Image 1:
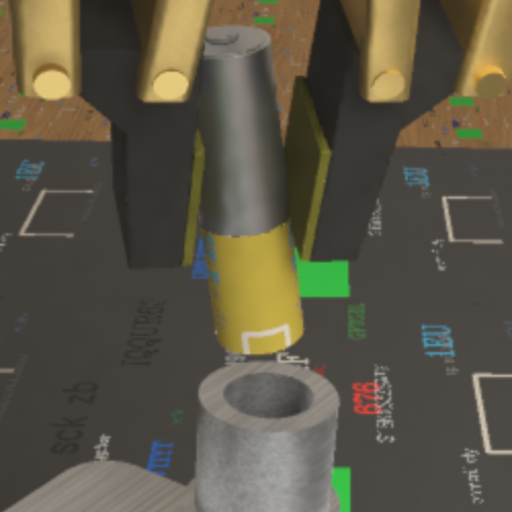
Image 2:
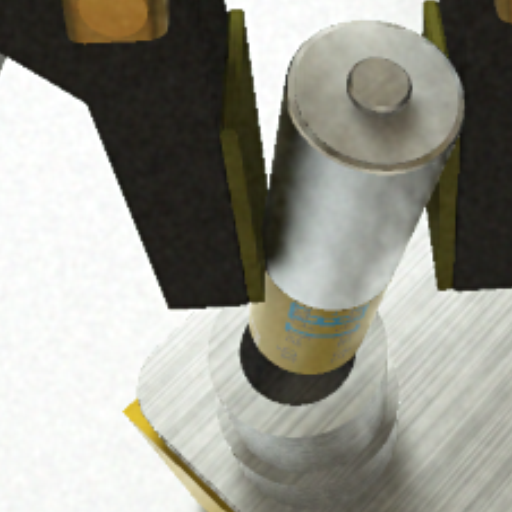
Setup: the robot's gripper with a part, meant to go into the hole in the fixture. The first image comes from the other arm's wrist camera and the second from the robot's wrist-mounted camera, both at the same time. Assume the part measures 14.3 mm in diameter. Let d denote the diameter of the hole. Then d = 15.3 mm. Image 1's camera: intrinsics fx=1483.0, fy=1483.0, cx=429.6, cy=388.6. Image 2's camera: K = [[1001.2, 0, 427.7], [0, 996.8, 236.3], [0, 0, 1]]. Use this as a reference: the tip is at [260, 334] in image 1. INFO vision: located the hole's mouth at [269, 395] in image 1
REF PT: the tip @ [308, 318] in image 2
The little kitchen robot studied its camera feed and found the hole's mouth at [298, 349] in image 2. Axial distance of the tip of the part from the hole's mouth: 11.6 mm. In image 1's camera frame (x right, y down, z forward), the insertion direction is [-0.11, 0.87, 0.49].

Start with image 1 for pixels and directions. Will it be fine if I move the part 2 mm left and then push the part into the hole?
No. That move goes the wrong way. Tilt the part's rear end 9° right and 2° farther from the camera, pivoting on its tip. Move the part 2 mm right. Then slide it straight in.
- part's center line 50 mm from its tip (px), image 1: [222, 40]
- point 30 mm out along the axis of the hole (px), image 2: [277, 257]
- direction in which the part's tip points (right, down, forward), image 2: [-0.21, 0.43, 0.88]
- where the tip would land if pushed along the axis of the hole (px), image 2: [313, 349]
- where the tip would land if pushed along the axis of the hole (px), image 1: [257, 395]
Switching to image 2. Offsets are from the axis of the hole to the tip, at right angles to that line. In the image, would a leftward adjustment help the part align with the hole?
Yes
